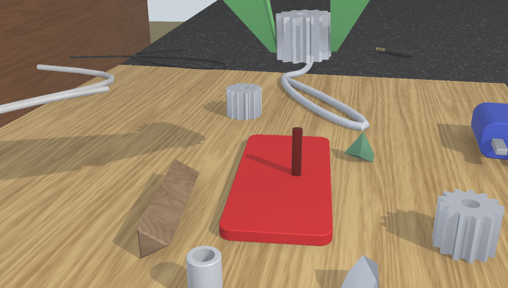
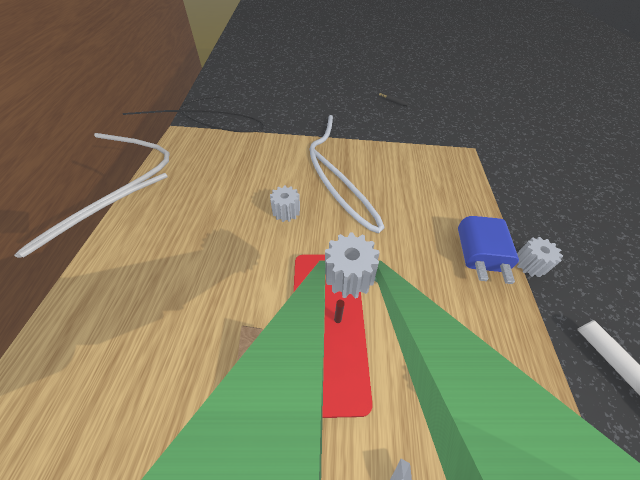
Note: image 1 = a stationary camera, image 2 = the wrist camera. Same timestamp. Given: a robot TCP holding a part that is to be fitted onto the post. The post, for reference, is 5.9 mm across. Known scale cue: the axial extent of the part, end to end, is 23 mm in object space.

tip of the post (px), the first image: (297, 128)
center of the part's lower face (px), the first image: (303, 57)
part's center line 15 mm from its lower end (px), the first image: (303, 28)
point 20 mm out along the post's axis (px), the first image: (298, 95)
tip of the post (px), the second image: (340, 303)
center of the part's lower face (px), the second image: (349, 276)
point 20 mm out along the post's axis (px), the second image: (342, 289)
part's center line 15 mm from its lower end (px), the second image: (351, 262)
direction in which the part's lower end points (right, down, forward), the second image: [0.00, 0.62, 0.79]
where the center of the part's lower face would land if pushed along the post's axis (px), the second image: (344, 307)
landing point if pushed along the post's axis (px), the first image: (301, 130)

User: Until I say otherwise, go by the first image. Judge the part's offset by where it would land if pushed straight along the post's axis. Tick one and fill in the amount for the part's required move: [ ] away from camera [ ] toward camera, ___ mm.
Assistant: Away from camera, 2.9 mm

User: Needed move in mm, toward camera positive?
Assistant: -2.9 mm

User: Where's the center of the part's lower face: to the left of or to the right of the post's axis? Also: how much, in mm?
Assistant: 2.2 mm right

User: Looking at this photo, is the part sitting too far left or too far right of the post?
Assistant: It's sitting too far right.
